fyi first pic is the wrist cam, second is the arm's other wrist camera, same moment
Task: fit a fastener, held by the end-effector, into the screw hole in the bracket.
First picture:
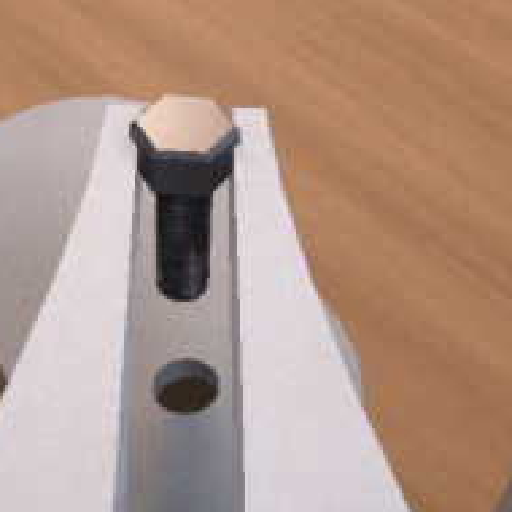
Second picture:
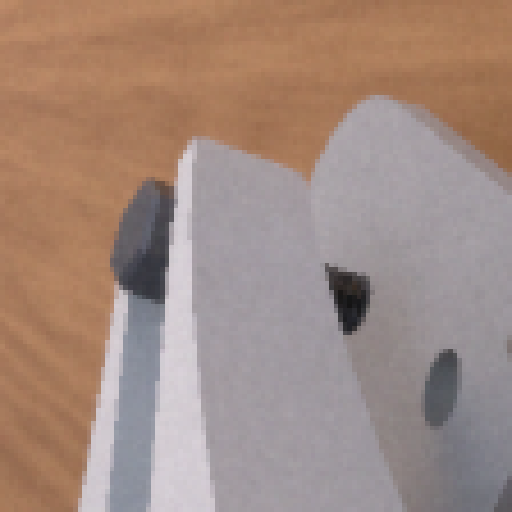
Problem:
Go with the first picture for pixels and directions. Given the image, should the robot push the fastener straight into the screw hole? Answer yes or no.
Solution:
No. Tilt the fastener's rear end 4 degrees left and 3 degrees to the near side, pivoting on its tip. Shift the fastener 0.7 mm left and 8.6 mm to the near side. Then slide it straight in.
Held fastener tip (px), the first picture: (182, 283)
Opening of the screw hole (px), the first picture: (185, 386)
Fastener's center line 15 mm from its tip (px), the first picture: (184, 181)
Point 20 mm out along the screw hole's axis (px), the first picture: (173, 266)
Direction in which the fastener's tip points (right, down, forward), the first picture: [-0.02, 0.76, 0.65]
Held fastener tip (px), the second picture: (357, 306)
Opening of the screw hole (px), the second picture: (441, 389)
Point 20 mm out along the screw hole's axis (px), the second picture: (231, 345)
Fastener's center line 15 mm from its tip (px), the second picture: (207, 257)
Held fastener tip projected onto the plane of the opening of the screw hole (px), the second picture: (427, 321)
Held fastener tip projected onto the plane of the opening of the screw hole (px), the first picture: (186, 323)
